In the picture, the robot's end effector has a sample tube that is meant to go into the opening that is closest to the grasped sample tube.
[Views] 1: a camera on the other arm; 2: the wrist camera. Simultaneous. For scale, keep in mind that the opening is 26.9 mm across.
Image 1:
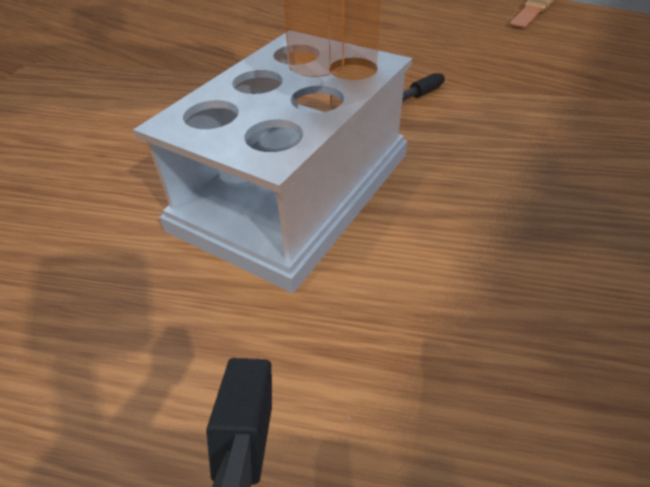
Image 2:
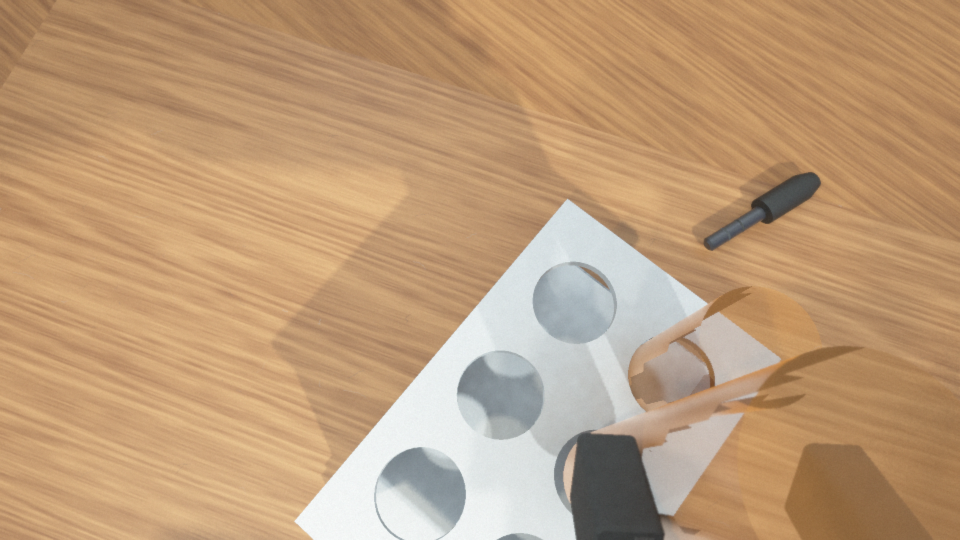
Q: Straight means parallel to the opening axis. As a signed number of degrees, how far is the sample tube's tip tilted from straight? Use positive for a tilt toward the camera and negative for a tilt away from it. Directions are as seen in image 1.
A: +3°
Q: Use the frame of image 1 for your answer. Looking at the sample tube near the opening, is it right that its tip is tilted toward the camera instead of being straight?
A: Yes
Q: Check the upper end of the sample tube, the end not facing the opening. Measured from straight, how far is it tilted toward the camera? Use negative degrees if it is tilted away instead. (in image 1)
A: -3°
